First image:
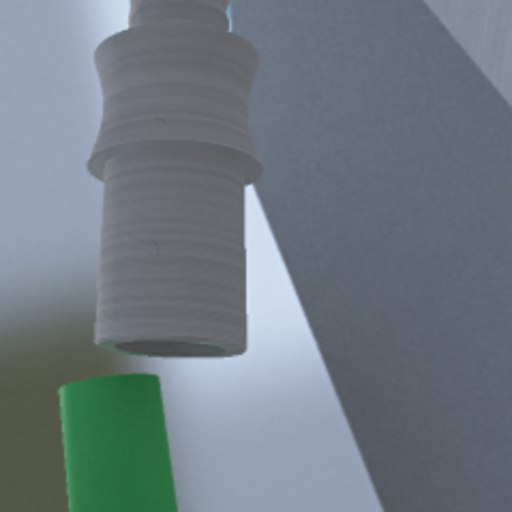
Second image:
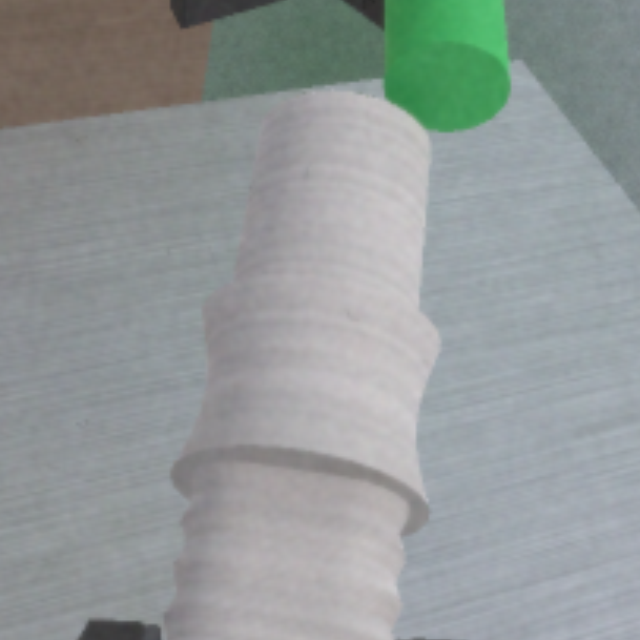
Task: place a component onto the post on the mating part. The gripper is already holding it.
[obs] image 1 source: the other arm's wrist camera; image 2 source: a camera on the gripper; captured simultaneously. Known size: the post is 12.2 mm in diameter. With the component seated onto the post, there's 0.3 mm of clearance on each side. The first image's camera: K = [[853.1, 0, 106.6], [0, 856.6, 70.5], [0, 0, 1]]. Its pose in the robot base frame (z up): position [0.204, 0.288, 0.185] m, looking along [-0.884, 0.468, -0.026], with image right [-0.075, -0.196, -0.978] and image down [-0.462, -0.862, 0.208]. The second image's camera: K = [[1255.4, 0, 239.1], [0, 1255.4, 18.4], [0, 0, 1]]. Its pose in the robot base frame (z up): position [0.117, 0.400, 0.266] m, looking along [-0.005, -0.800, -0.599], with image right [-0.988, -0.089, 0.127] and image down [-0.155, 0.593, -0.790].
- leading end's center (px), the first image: [170, 349]
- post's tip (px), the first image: [109, 383]
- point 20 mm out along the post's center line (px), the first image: [91, 224]
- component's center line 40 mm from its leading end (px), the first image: [176, 33]
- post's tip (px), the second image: [446, 88]
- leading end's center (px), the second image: [344, 140]
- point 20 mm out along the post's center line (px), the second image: [452, 251]
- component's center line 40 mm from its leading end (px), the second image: [291, 549]
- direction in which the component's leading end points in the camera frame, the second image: [0.16, -0.76, 0.62]
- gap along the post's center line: 1.6 mm
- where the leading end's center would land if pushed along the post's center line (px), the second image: [345, 129]
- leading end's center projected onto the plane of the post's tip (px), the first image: [172, 363]
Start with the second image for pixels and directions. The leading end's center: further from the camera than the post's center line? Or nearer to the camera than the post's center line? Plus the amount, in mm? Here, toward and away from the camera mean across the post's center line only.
further, 5.9 mm
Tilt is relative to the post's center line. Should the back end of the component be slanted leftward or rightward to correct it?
It should be slanted rightward.
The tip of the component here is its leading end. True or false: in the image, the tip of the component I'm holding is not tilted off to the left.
True
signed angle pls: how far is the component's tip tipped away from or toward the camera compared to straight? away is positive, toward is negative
-9.2°
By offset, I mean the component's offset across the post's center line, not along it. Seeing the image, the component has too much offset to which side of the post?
The left
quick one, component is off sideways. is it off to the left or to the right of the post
to the left
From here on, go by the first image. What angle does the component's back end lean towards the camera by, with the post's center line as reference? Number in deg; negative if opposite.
+2.7
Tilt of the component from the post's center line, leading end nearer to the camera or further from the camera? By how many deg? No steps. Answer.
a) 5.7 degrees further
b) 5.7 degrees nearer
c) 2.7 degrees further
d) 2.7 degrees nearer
c
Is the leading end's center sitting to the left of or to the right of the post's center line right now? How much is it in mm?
right, 7.6 mm
